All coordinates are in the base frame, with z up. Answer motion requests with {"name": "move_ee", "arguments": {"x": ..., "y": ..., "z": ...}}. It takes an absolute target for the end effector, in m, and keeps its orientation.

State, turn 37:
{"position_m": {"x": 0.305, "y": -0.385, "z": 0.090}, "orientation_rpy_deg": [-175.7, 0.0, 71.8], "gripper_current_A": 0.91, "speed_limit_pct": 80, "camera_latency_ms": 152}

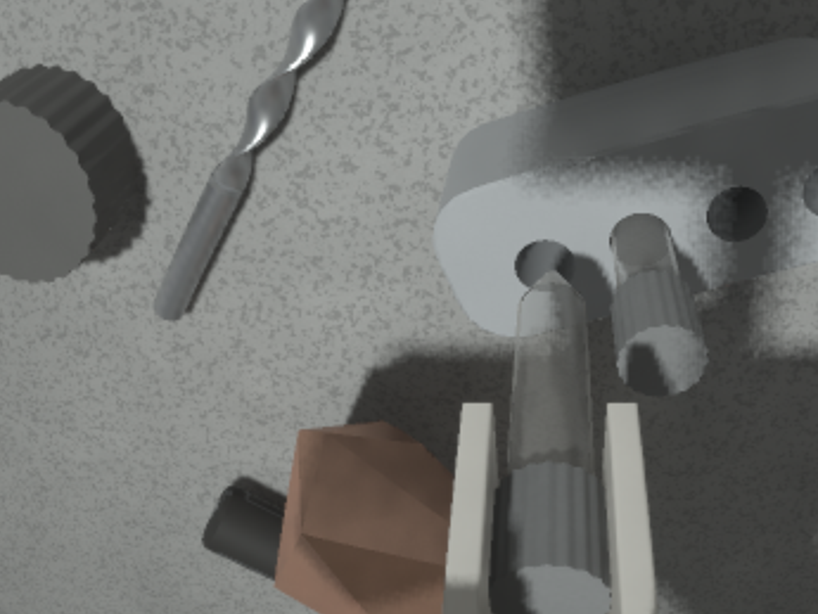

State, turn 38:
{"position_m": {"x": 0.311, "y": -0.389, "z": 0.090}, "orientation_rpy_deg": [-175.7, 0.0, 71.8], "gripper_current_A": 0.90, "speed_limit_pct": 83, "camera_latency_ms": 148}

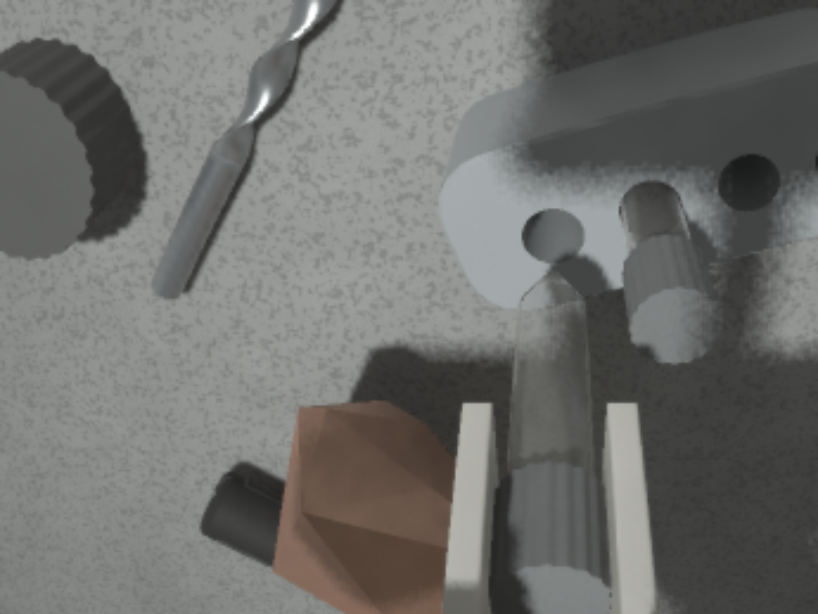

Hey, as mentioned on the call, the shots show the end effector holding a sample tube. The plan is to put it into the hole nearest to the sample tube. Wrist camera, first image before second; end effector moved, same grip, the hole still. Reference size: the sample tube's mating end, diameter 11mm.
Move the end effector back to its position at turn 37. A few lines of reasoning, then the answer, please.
Now at {"x": 0.311, "y": -0.389, "z": 0.090}
Move by {"x": -0.006, "y": 0.004, "z": 0.000}
x: 0.311 - 0.006 = 0.305
y: -0.389 + 0.004 = -0.385
z: 0.090 + 0.000 = 0.090
=> {"name": "move_ee", "arguments": {"x": 0.305, "y": -0.385, "z": 0.090}}

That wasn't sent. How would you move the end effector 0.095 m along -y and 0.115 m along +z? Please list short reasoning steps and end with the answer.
Now at {"x": 0.311, "y": -0.389, "z": 0.090}
Move by {"x": 0.000, "y": -0.095, "z": 0.115}
x: 0.311 + 0.000 = 0.311
y: -0.389 - 0.095 = -0.484
z: 0.090 + 0.115 = 0.205
=> {"name": "move_ee", "arguments": {"x": 0.311, "y": -0.484, "z": 0.205}}
